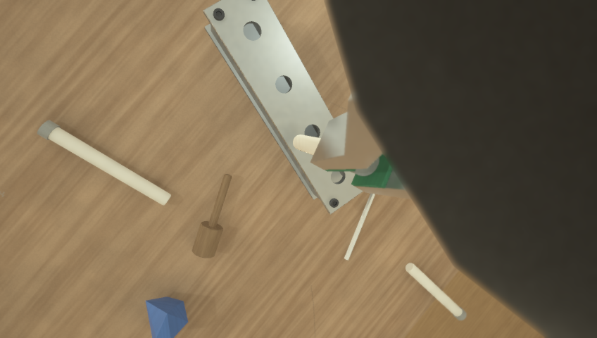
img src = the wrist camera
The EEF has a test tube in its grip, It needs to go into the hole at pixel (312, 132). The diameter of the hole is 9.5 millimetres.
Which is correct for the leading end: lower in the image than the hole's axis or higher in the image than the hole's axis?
lower
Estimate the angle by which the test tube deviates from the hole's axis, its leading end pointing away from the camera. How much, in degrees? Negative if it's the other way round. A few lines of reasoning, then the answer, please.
If it were straight, the test tube would be seen about 16° from end-on
It's seen about 16° from end-on
Its tail end leans 16 - 16 = 0°
Answer: 0
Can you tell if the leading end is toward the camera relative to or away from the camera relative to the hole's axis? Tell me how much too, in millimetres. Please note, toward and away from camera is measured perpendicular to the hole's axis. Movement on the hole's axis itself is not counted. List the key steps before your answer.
Leading end at (299, 142), hole at (312, 132)
Gap along the axis ≈ 10.9 mm
Pushed straight in, it lands at (294, 140)
Its miss has a component of 14.7 px toward the camera
Scale that way ≈ 1.68 px/mm
Offset = 14.7 / 1.68 = 8.8 mm
Answer: 8.8 mm toward
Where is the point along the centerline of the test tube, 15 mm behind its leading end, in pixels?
(307, 144)
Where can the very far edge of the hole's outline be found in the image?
(319, 134)
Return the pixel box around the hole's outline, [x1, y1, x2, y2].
[304, 124, 320, 140]
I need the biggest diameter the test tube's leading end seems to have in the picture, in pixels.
14
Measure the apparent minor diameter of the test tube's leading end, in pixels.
13
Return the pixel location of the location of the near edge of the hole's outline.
(304, 130)
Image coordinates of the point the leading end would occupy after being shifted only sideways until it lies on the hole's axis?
(318, 134)
